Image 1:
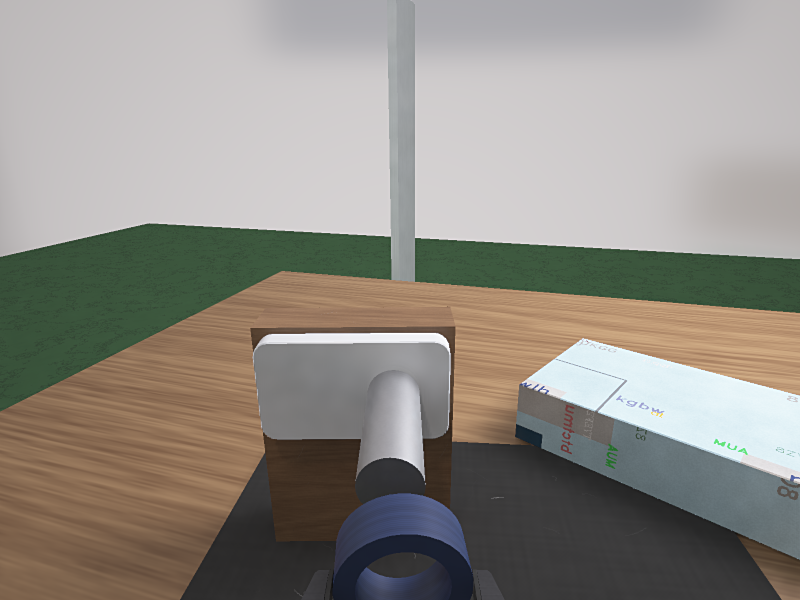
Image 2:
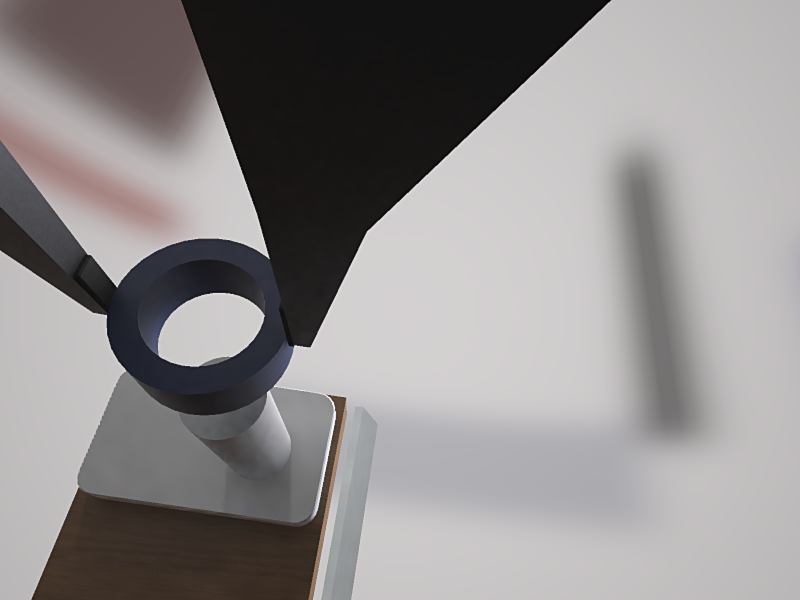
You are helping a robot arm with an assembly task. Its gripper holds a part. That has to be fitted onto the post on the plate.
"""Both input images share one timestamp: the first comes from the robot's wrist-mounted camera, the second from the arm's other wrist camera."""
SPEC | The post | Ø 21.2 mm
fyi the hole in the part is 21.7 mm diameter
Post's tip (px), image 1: [390, 487]
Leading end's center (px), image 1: [400, 544]
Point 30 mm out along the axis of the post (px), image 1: [387, 570]
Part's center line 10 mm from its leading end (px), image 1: [402, 578]
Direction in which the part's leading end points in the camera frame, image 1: [-0.06, -0.33, 0.94]
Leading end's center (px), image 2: [215, 339]
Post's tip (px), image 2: [223, 396]
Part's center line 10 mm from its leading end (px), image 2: [206, 317]
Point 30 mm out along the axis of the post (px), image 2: [187, 347]
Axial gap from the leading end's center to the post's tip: 26.0 mm
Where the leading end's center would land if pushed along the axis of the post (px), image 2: [240, 382]
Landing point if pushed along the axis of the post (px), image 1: [400, 475]

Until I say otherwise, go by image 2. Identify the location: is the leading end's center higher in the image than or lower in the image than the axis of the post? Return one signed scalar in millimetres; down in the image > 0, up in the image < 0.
-3.7

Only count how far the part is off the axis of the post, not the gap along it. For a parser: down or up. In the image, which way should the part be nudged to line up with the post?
down

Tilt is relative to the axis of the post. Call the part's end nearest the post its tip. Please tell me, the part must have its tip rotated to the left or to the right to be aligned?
To the right.

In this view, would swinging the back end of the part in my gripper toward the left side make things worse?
No
